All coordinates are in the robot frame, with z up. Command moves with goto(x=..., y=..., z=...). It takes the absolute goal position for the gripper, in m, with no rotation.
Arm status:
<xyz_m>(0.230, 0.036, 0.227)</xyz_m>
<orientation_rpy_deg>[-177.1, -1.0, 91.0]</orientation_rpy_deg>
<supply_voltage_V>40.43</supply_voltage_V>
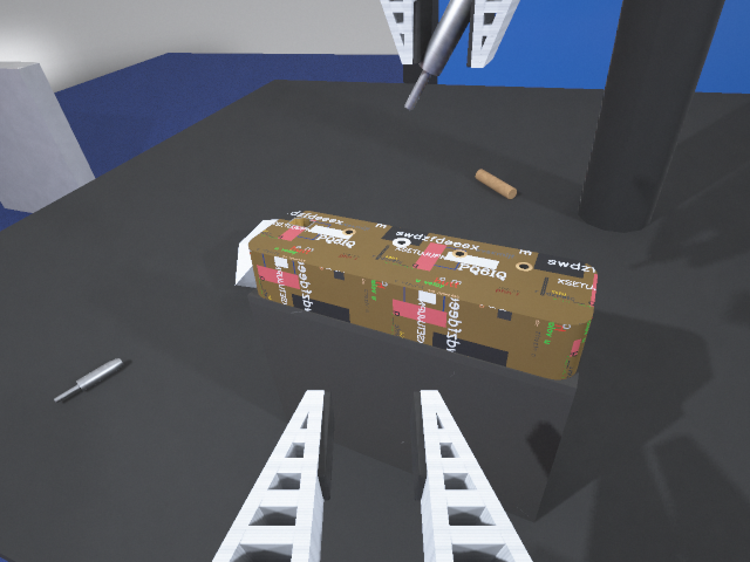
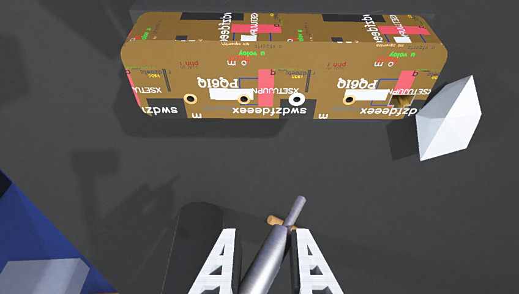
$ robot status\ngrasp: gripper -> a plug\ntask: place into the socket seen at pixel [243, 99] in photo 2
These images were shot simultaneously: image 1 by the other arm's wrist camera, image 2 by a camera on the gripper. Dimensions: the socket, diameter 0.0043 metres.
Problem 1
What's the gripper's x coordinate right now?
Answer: 0.230 m
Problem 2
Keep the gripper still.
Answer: goto(x=0.230, y=0.036, z=0.227)
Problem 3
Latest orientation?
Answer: [-177.1, -1.0, 91.0]
